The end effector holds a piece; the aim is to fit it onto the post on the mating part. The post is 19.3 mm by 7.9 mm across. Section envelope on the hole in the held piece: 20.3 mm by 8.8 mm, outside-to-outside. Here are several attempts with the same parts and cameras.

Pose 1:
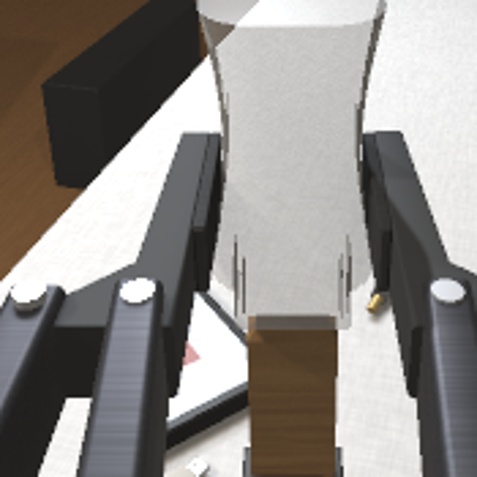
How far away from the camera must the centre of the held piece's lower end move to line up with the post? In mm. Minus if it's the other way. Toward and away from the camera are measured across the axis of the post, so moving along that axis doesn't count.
0.0
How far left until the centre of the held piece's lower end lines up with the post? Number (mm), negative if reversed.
0.0
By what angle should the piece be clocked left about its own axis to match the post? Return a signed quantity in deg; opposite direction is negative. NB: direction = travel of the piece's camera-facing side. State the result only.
0

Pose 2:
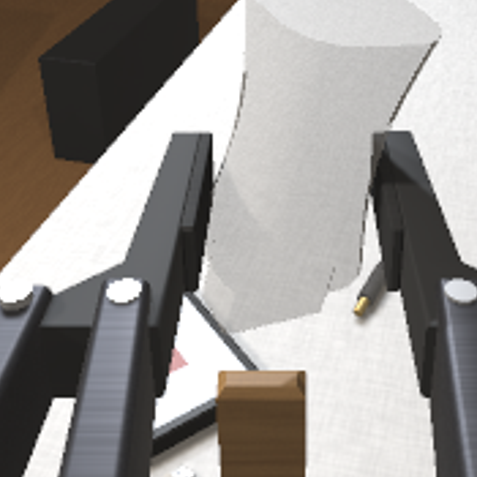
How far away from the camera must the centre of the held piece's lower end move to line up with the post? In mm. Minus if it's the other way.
-6.4
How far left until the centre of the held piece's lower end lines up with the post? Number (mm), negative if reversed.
+0.5
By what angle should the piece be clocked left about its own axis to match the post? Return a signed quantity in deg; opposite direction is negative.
+29

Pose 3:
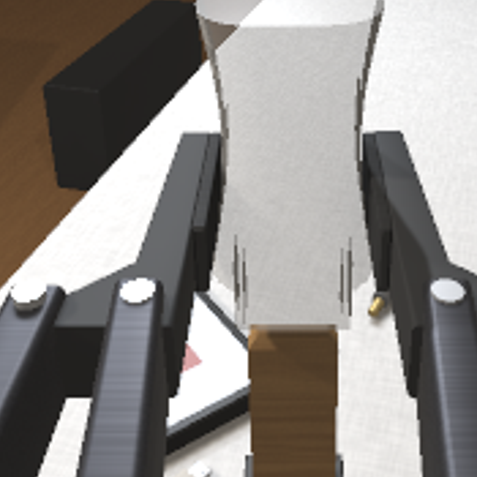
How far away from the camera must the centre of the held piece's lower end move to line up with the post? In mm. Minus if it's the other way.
0.0
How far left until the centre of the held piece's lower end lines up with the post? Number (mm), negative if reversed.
+0.1
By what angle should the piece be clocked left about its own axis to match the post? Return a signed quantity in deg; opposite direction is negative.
0

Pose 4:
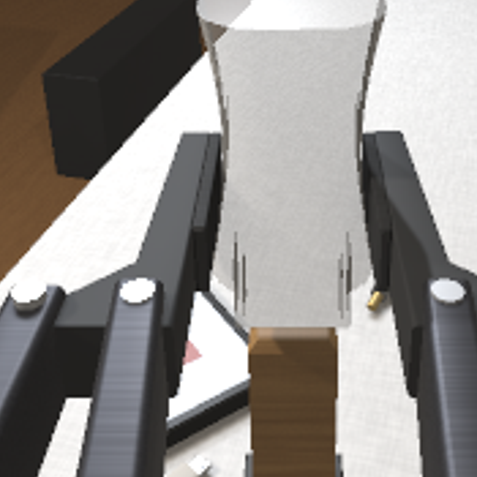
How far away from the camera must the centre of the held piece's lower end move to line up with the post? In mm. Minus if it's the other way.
-0.3
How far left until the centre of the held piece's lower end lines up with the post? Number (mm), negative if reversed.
-0.1
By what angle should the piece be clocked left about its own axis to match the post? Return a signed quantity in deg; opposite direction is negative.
0

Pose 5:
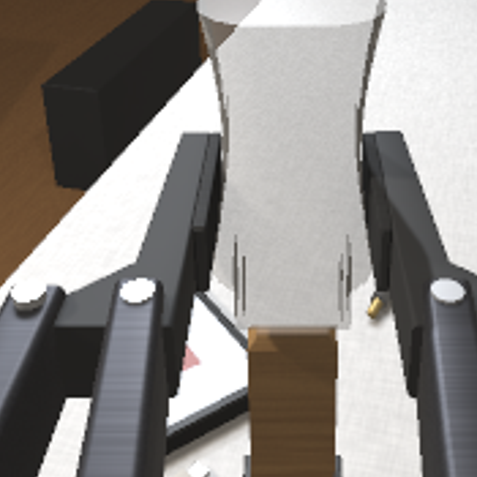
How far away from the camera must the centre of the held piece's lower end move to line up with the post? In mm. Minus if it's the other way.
0.0
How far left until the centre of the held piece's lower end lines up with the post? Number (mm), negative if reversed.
0.0
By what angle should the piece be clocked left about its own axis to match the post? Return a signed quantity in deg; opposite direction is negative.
0
